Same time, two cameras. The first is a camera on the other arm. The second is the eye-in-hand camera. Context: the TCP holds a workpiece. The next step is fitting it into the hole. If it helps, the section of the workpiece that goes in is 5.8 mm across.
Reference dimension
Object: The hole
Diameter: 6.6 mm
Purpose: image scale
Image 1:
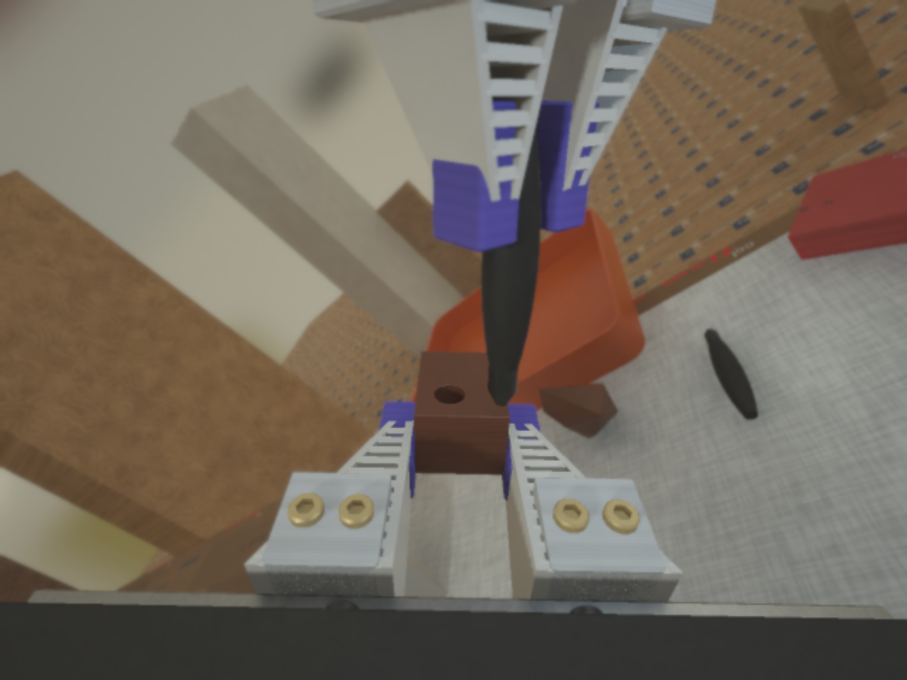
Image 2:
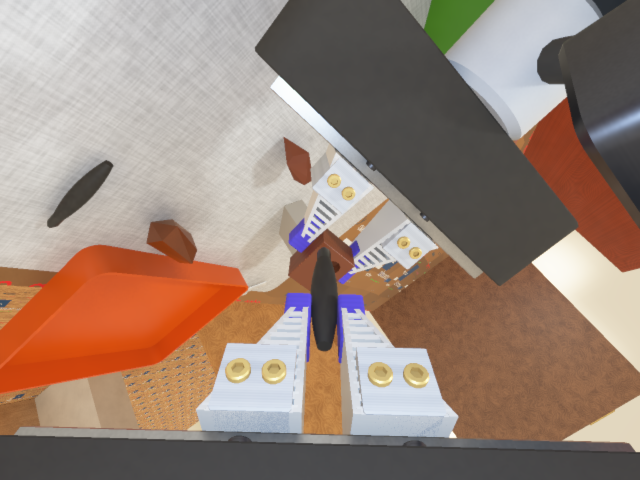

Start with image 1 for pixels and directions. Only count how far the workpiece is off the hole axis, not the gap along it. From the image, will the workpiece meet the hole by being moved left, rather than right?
Yes
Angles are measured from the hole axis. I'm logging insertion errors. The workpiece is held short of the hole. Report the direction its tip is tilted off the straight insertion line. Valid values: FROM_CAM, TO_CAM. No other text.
TO_CAM
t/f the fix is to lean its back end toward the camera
true
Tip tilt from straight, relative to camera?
3° toward the camera.
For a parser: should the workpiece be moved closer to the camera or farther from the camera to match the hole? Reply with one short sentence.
It should be moved farther from the camera.
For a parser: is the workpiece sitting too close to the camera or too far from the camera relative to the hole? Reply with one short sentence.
It is too close to the camera.
